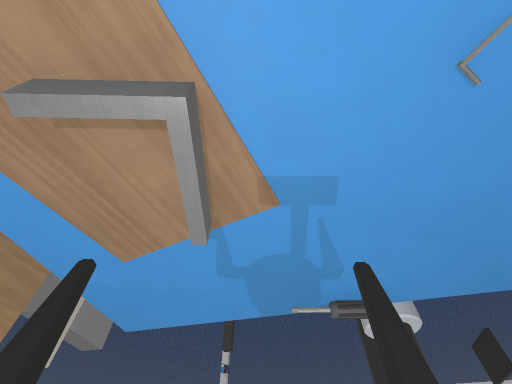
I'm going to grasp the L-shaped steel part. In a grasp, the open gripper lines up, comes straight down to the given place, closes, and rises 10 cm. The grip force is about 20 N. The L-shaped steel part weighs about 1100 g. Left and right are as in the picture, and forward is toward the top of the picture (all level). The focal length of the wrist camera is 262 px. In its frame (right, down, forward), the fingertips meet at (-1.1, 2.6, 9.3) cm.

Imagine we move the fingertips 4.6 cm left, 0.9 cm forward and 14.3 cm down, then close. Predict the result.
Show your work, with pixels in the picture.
Open fingertips: (121, 96) and (242, 98)
Their height above the table: 1.1 cm
Way in: a finger hits the L-shaped steel part at (104, 109).
Answer: A finger hits the L-shaped steel part on the way in.

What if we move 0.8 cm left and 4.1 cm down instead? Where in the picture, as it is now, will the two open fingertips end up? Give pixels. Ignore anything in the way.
(118, 190) and (312, 193)

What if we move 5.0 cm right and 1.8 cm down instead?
(239, 226) and (464, 229)
